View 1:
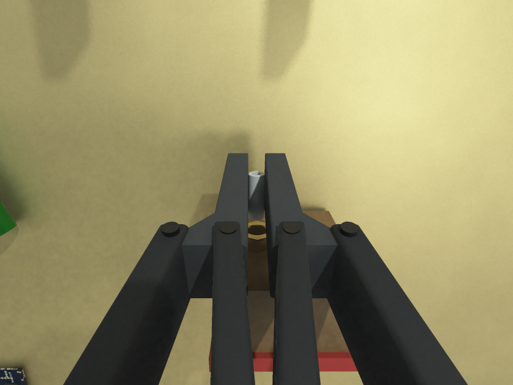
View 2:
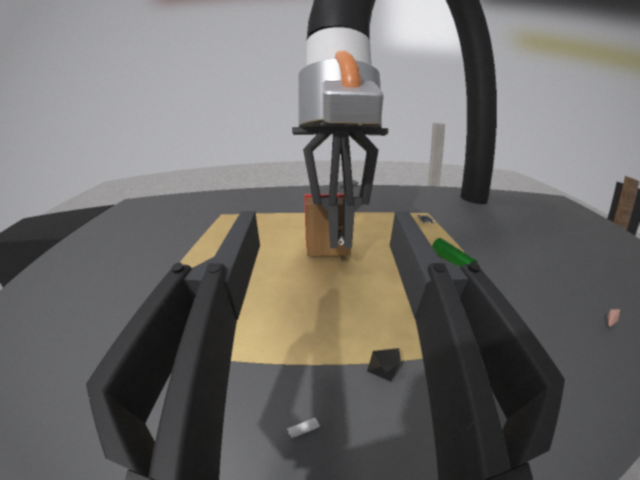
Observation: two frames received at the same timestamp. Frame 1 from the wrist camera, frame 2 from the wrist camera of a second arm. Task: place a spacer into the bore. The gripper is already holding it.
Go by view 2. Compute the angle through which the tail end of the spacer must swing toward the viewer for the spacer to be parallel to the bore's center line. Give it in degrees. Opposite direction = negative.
-0.2
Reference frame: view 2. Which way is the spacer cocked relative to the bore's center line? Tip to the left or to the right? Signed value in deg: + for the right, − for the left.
0.4
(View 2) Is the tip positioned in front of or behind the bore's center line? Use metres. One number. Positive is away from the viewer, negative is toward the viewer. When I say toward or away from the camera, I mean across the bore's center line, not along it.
-0.0008
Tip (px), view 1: [256, 216]
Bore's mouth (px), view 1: [257, 229]
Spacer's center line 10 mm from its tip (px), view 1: [256, 192]
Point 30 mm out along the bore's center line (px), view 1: [257, 158]
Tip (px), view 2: [339, 235]
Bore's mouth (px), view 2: [339, 233]
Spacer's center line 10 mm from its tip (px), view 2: [340, 239]
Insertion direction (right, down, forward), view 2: [0.00, -0.44, 0.90]
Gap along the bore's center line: 0.0064 m
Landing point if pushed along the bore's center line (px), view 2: [339, 232]
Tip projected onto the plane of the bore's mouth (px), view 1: [256, 230]
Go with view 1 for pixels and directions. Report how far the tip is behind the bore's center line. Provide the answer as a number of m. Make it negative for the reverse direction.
-0.0008
